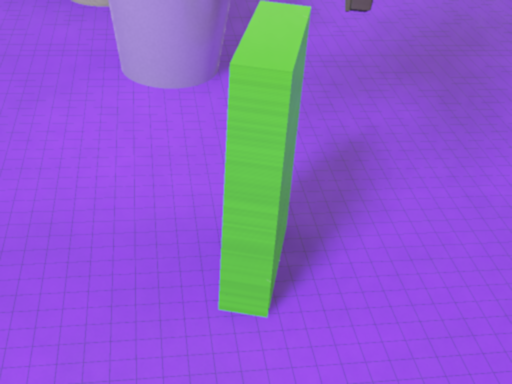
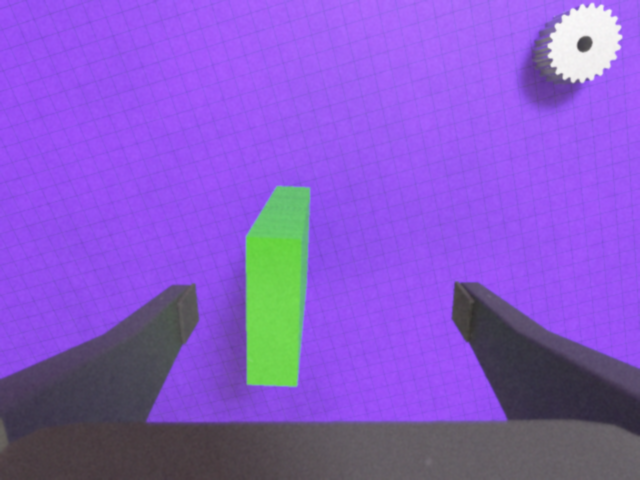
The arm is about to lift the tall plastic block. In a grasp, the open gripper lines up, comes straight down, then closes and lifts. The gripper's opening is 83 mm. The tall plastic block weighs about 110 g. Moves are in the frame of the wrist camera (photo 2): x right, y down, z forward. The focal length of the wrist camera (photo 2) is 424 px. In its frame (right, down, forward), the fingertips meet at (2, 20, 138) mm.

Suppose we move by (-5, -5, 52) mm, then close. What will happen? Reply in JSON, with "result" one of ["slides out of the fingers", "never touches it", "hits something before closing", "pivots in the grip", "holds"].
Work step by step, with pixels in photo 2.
Open fingertips: (220, 274) and (404, 273)
Their height above the table: 71 mm
Way in: clear.
The fingers overlap it by 35 mm from their tips.
Width at the pads: 23 mm
Once gripped, the pads press on it head-on.
Weight: about 110 g
Center of mass: (285, 266), 3 mm horizontally from the middle of where it's gripped
The pads can hold that.
Answer: {"result": "holds"}

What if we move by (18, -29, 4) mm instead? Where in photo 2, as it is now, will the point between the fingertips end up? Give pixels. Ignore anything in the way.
(377, 213)

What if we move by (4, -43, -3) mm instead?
(337, 168)

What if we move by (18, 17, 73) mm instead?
(359, 314)
